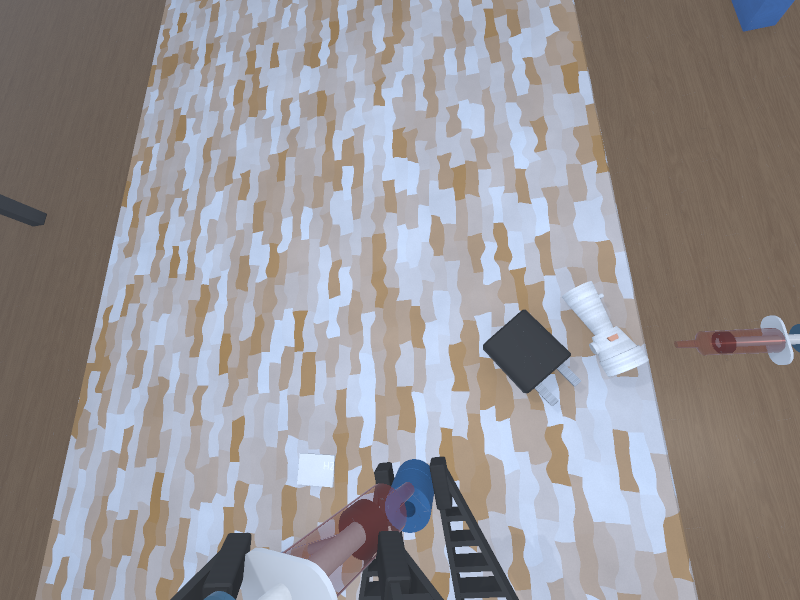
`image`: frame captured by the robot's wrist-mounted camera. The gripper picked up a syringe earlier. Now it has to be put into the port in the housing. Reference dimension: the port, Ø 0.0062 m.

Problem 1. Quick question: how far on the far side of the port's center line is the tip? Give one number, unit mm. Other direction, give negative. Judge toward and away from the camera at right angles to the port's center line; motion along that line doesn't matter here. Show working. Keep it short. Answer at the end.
Tip at x=409, y=488, port at x=407, y=509
Gap along the axis ≈ 1.0 mm
Pushed straight in, it lands at x=409, y=487
Its miss has a component of 21.4 px toward the camera
Scale that way ≈ 2.53 px/mm
Offset = 21.4 / 2.53 = 8.5 mm
So: -8.5
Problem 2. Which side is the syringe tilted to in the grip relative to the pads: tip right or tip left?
Right
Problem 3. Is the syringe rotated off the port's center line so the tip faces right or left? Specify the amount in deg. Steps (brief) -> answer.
Tip at x=409, y=488
50 mm back along its center line: x=313, y=571
If it were straight, that would be at x=376, y=595
The difference has a component of 69.4 px left
At about 4.0 px/mm, that's 69.4 / 4.0 = 17.4 mm
Its tail end leans asin(17.4 / 50) = 20° that way, so its tip points right
So: 20° right
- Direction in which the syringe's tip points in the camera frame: [0.52, 0.03, 0.85]
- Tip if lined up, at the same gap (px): x=407, y=510
